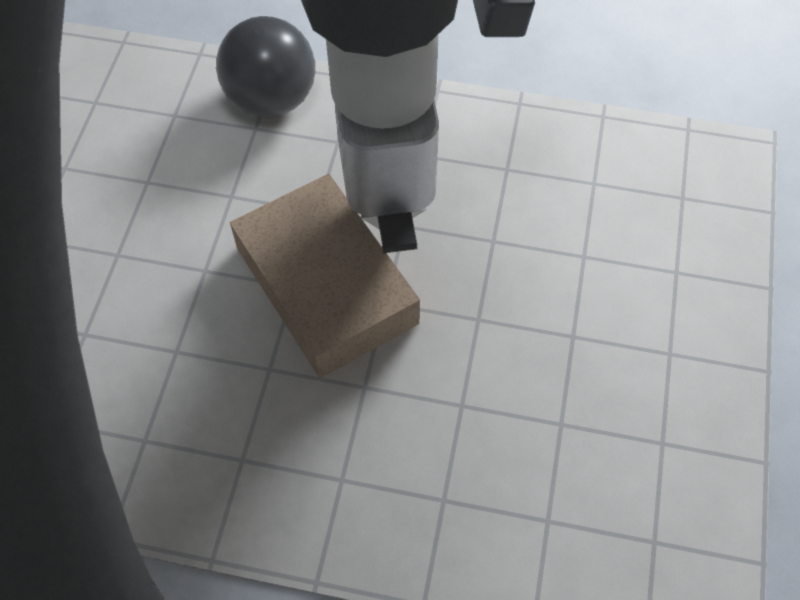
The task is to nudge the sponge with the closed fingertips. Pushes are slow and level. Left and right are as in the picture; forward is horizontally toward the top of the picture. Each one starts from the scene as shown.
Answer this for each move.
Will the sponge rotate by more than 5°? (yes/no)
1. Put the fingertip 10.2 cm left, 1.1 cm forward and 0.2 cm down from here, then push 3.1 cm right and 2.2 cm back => no
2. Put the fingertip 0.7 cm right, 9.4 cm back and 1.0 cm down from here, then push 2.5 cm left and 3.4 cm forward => no
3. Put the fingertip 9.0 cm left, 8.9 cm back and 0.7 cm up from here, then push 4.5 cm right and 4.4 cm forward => no
